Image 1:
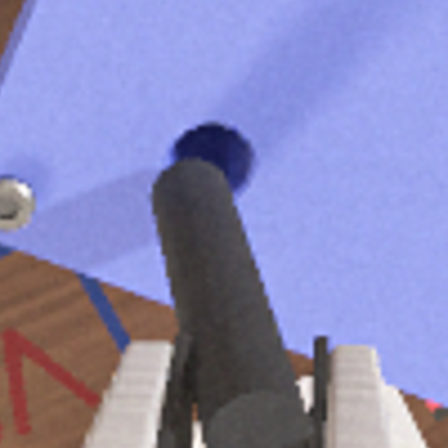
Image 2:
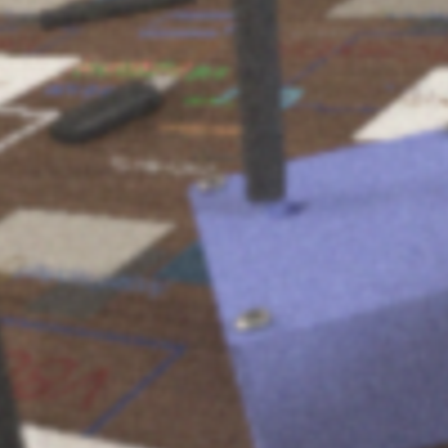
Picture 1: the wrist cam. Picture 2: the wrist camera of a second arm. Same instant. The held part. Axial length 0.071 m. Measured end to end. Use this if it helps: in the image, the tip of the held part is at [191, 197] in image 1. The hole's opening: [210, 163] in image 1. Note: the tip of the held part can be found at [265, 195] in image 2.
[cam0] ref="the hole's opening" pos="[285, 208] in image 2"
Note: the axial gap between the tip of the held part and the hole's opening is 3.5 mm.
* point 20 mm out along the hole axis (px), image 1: [209, 235]
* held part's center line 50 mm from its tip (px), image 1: [234, 353]
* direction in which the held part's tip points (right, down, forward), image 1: [-0.22, -0.30, 0.93]
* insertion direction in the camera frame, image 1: [-0.12, -0.42, 0.90]
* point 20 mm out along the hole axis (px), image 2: [266, 123]
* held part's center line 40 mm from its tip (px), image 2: [255, 16]
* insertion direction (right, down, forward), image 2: [0.13, 0.86, 0.49]
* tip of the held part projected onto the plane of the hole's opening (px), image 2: [269, 210]
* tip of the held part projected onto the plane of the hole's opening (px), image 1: [191, 185]
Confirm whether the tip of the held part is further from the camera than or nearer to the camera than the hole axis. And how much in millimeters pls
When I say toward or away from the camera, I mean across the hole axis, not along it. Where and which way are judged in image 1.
further, 2.8 mm
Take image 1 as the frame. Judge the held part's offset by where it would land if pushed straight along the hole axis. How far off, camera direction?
2.8 mm too far from the camera.
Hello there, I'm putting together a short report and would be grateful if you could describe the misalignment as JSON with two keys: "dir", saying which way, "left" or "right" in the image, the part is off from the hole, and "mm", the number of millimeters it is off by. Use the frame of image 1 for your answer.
{"dir": "left", "mm": 2.1}
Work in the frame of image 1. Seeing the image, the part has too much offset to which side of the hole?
The left
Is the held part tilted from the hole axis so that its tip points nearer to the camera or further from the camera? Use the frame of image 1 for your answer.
further
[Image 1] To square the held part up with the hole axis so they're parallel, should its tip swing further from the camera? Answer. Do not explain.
no
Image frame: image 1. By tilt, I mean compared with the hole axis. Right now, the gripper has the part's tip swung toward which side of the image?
Left
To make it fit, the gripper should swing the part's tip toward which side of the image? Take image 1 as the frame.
Right
